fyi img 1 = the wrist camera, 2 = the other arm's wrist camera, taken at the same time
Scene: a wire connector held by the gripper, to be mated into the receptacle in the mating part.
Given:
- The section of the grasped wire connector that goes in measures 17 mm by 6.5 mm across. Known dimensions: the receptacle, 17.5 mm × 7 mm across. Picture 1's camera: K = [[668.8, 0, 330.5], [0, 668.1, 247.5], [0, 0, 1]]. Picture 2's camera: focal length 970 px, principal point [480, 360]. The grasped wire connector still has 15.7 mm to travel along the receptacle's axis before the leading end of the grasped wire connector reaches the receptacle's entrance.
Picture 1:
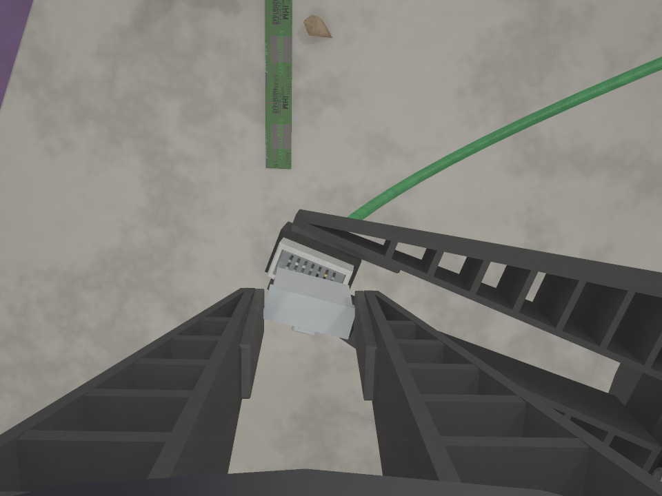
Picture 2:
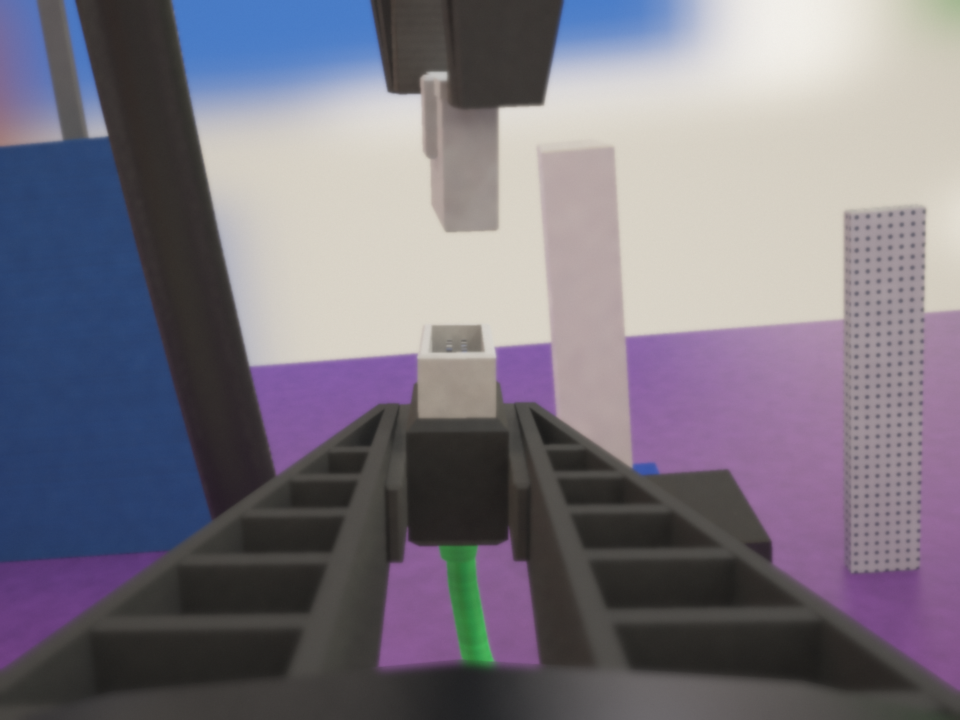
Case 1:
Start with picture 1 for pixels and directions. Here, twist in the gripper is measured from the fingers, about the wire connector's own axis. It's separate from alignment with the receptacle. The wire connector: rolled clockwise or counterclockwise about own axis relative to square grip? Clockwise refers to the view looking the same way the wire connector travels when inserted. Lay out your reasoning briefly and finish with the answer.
Across its leading end, its midline runs from [274, 279] to [345, 297]
Square in the fingers, that would run from [272, 288] to [346, 289]
So it's rolled about 13° clockwise
So: clockwise

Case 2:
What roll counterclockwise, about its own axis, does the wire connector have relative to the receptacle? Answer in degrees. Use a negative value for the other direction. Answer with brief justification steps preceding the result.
Across its leading end, its midline runs from [274, 279] to [345, 297]
Matched to the receptacle, that would run from [275, 276] to [343, 301]
So it's rolled about 6° counterclockwise
So: 6

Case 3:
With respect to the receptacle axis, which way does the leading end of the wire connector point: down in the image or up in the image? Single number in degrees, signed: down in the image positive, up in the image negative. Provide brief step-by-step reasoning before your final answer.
Leading end at [309, 288]
10 mm back along its center line: [309, 302]
If it were straight, that would be at [305, 300]
The difference has a component of 2.0 px down in the image
At about 4.46 px/mm, that's 2.0 / 4.46 = 0.4 mm
Its rear end leans asin(0.4 / 10) = 2° that way, so its leading end points up in the image
So: -2

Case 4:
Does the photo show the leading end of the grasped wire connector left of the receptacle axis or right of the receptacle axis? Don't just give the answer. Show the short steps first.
Leading end at [309, 288], receptacle at [309, 274]
Gap along the axis ≈ 15.7 mm
Pushed straight in, it lands at [316, 273]
Its miss has a component of 6.9 px right
Scale that way ≈ 3.92 px/mm
Offset = 6.9 / 3.92 = 1.8 mm
So: right

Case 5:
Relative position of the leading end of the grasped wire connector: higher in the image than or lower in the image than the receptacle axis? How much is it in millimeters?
higher, 0.3 mm

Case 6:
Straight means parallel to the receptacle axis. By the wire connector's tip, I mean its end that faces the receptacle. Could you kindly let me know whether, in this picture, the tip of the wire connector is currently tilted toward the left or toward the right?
The tip is tilted toward the left.

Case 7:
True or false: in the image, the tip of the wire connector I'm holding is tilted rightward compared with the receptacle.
False

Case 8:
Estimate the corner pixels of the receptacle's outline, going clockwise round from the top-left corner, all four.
[282, 249], [346, 275], [335, 299], [272, 274]

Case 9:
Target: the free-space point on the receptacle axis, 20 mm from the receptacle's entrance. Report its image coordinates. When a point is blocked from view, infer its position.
[300, 294]

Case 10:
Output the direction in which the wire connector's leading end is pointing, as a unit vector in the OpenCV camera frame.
[-0.02, -0.23, 0.97]

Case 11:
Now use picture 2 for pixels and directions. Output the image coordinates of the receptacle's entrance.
[456, 337]

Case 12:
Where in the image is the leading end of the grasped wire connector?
[462, 218]

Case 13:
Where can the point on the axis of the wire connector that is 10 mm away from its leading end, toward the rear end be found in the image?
[461, 137]

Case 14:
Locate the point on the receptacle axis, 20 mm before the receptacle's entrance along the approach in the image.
[455, 183]

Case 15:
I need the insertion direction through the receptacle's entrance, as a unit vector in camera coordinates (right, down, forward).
[0.00, 0.97, 0.23]

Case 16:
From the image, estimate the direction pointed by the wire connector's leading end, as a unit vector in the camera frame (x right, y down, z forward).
[0.01, 0.94, 0.33]

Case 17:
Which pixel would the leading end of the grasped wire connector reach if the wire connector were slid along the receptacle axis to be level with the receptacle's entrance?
[463, 340]
